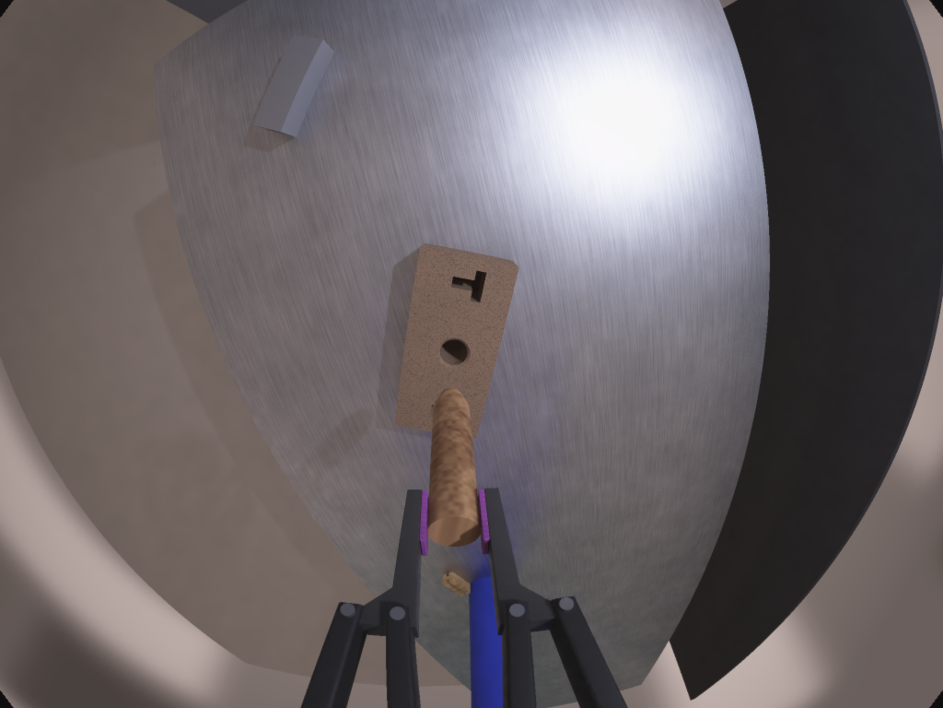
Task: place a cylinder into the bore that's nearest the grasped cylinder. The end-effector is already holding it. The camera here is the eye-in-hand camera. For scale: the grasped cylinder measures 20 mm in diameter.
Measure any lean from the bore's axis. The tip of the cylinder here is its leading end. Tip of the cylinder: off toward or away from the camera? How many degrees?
Toward, 3.0°
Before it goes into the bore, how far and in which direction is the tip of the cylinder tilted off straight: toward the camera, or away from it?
3.0° toward the camera
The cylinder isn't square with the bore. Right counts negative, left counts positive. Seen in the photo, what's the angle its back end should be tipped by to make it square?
2.2°
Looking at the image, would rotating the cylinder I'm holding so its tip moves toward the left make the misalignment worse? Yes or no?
Yes
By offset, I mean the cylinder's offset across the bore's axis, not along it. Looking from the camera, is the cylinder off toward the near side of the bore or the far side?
Near side
